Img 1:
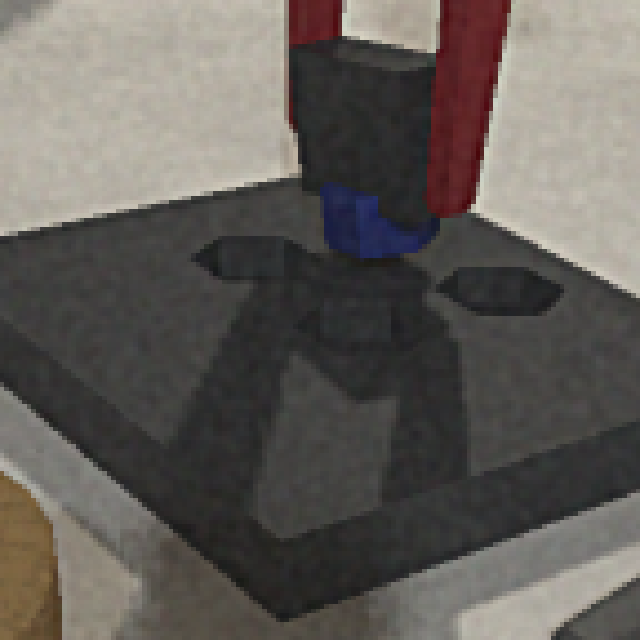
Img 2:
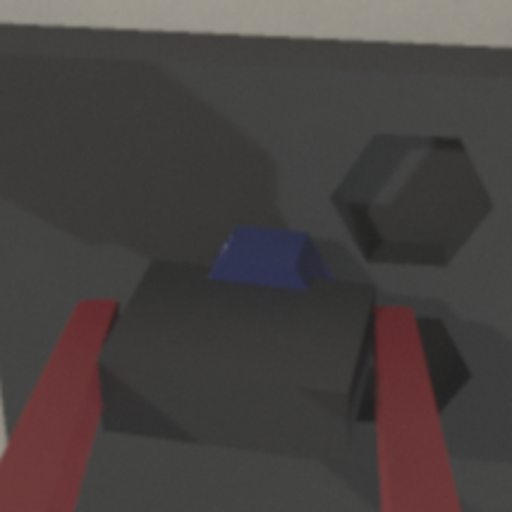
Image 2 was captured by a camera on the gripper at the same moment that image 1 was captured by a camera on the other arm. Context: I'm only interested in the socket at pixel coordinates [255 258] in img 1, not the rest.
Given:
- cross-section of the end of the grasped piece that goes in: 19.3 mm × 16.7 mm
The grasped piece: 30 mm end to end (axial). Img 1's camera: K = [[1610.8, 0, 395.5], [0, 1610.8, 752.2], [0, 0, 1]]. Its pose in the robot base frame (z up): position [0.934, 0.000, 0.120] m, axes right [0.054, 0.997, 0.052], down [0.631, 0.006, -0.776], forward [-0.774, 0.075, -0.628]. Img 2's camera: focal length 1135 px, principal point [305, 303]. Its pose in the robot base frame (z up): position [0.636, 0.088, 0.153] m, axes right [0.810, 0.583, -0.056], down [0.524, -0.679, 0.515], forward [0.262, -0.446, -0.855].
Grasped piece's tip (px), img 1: [383, 241]
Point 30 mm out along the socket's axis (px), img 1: [255, 72]
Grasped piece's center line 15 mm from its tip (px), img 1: [376, 148]
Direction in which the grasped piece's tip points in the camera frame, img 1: [0.07, 0.82, 0.57]
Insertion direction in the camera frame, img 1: [-0.05, 0.78, 0.63]
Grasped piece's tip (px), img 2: [273, 278]
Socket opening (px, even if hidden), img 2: [189, 359]
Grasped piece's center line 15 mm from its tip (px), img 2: [249, 341]
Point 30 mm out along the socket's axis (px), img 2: [156, 491]
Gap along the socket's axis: 4 mm
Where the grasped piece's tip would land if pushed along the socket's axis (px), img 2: [276, 264]
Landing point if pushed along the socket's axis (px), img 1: [382, 264]
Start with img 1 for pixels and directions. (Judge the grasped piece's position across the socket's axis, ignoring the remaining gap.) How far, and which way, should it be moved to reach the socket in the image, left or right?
21 mm left
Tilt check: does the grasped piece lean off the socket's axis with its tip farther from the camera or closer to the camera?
Closer
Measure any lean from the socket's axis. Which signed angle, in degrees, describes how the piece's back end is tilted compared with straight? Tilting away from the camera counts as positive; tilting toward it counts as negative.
+4°
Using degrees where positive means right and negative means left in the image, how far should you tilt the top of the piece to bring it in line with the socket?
7°
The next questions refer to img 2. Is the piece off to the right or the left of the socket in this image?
The right
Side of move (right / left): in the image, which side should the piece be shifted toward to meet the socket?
Left
